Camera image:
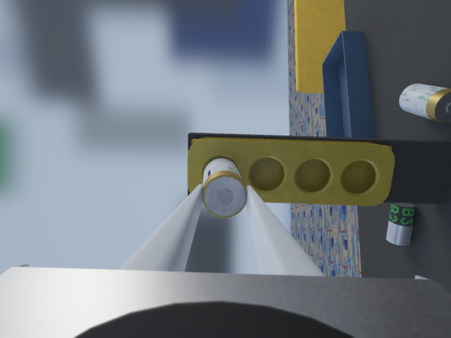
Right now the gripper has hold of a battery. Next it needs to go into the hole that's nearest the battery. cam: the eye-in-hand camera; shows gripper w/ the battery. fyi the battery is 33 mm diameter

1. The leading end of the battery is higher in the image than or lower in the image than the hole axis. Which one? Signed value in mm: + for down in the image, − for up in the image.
-0.1
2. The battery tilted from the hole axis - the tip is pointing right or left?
Left
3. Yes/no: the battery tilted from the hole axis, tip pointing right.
No
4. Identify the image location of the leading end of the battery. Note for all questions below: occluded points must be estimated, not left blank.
(221, 175)
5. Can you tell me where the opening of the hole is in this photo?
(221, 173)
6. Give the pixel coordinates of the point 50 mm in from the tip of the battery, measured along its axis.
(224, 192)
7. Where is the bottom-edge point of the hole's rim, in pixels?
(221, 190)
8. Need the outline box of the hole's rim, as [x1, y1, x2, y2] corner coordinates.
[204, 156, 238, 190]
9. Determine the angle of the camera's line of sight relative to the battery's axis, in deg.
15°
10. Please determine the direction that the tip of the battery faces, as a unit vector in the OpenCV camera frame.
[-0.06, -0.23, 0.97]
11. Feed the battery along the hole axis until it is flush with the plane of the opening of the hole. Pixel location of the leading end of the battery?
(221, 173)
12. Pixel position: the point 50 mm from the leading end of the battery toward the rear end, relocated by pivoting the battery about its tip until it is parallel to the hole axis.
(219, 191)
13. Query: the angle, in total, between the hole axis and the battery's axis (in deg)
4°
